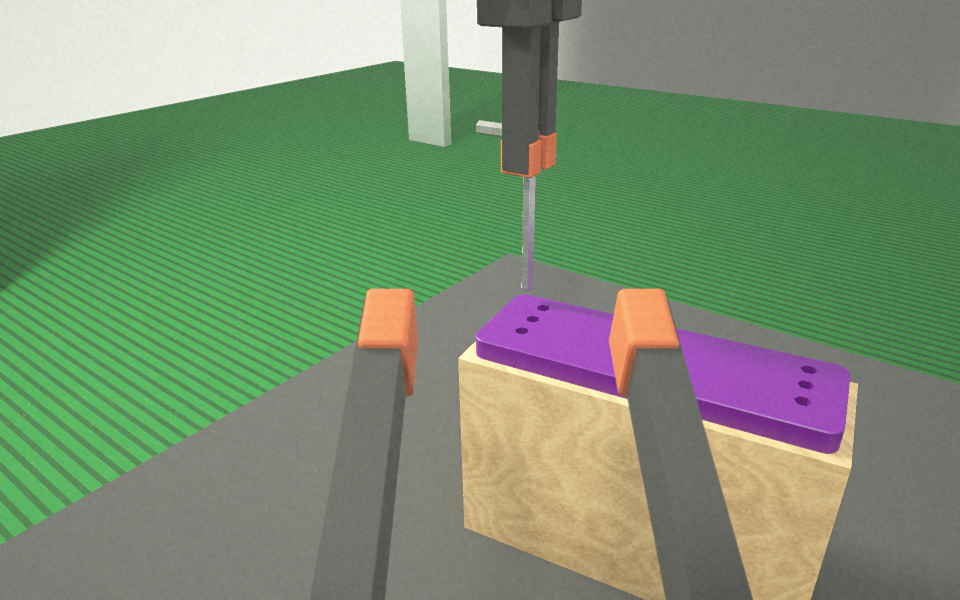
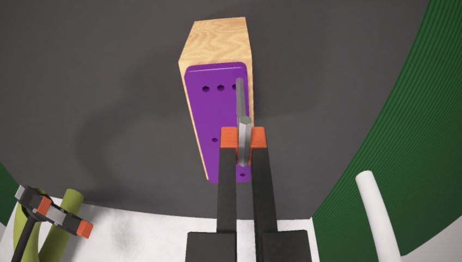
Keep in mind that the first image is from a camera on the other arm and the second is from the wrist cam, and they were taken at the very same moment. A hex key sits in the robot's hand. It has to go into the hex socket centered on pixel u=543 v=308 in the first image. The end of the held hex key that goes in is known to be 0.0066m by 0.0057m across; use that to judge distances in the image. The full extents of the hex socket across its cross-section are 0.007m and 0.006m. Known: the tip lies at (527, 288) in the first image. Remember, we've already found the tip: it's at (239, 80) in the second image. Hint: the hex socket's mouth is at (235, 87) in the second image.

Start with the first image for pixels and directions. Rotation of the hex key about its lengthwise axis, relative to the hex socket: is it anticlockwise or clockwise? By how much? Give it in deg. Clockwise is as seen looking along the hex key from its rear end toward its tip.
Unclear from this view: probably between 21 degrees clockwise and 10 degrees anticlockwise. A closer look or another angle would help.

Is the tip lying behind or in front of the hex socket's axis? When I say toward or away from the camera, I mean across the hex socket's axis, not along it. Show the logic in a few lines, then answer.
The first image: tip at (527, 288), hex socket at (543, 308)
The second image: tip at (239, 80), hex socket at (235, 87)
Let g be the gap along the axis, d the offset away from the first image's camera, and s the offset to the right in the first image
s ≈ -8.4 mm
In the first image it looks 9.8 mm out along the axis: 0.88 g + 0.48 d + 0.01 s = 9.8
In the second image it looks 3.1 mm across the axis (right is positive): 0.9 d + 0.44 s = 3.1
Solving: g = 7.1 mm, d = 7.6 mm
=> Behind
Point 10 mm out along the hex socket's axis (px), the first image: (543, 290)
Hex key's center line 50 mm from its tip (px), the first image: (528, 195)
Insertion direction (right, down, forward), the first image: [0.01, 0.88, 0.47]
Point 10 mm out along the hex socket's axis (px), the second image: (235, 93)
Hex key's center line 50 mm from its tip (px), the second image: (241, 122)
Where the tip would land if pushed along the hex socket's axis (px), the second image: (239, 76)
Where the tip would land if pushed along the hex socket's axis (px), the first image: (527, 300)
